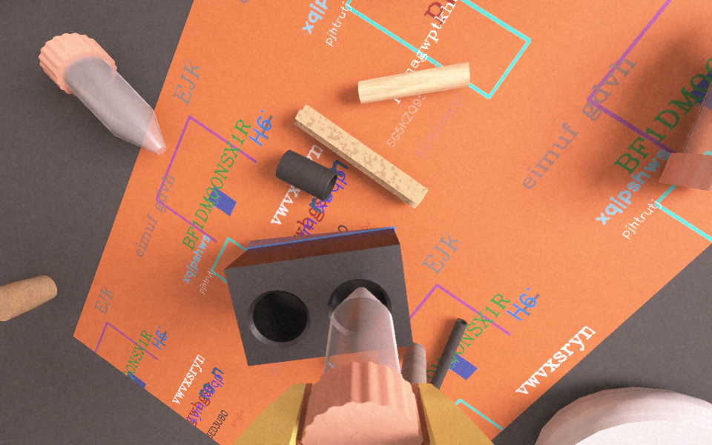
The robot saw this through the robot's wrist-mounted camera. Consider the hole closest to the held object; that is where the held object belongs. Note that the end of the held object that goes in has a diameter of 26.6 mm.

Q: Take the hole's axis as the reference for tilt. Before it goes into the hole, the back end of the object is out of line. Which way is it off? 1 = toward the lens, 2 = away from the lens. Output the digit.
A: 2
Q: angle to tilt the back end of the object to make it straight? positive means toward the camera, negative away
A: +8.4°
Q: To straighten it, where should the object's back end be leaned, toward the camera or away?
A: It should be leaned toward the camera.
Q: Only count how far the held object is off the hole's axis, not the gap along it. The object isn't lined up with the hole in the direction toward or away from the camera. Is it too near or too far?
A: Too near
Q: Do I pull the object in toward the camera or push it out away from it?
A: Push it out away from the camera, 10 mm.
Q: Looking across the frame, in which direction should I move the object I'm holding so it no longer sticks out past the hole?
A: To the left.
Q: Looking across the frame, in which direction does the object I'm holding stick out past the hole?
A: To the right.
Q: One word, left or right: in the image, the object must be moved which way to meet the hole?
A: left
